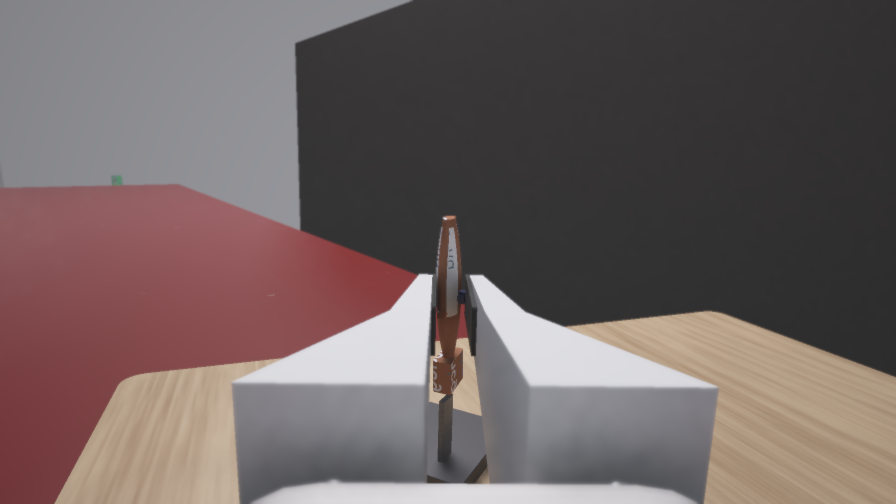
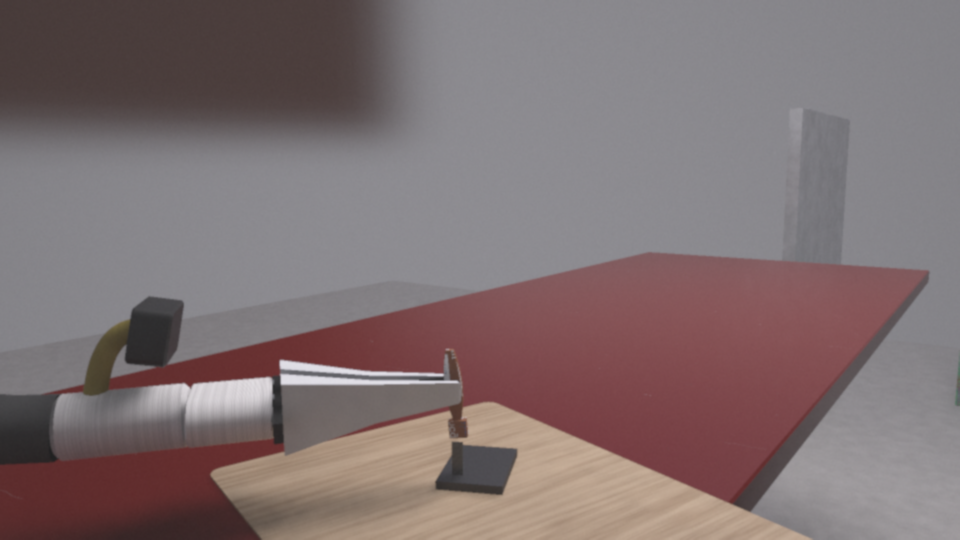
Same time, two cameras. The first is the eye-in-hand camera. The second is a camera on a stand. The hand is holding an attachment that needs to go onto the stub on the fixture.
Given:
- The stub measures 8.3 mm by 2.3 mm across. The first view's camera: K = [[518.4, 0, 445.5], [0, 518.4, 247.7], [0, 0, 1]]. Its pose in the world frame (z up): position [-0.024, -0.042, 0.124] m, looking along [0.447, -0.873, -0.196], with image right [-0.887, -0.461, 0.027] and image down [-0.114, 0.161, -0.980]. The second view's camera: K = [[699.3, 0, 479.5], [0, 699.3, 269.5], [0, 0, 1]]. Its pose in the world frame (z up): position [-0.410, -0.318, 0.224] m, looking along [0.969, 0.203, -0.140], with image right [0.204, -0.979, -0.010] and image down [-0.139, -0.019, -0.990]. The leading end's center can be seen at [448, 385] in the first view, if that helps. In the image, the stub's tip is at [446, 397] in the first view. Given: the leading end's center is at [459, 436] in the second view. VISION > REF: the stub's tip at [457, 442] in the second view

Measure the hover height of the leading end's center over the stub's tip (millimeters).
4.4 mm

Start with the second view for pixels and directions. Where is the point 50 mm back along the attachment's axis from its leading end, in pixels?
[451, 369]

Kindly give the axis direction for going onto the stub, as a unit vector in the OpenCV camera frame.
[0.01, 0.99, 0.14]

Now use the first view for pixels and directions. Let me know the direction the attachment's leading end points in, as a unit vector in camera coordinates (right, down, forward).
[0.00, 0.96, 0.28]

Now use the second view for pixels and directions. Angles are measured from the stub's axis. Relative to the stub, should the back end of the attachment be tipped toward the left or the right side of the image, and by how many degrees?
Toward the right side, 5.3 degrees

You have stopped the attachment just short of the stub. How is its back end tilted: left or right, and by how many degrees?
Left, 5.3°

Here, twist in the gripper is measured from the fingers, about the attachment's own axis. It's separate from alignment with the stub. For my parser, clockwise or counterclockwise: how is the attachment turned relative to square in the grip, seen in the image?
clockwise

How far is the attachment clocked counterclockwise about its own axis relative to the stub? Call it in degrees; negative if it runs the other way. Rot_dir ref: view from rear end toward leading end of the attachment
5.6

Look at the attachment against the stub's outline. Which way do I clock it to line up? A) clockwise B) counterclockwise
A

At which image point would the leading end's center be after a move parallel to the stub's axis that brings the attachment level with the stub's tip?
[459, 442]

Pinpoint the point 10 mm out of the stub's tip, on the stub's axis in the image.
[456, 428]

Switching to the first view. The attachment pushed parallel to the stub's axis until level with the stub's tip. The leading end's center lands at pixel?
[447, 396]

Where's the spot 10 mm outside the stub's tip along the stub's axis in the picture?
[446, 372]

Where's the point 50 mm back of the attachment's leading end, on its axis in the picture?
[449, 257]

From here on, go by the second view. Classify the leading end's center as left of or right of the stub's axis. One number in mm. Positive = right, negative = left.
1.5

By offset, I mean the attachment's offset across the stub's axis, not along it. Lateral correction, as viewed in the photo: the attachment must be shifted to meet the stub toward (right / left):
Left

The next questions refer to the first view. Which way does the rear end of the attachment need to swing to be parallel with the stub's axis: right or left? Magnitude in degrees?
Right, 1.2 degrees
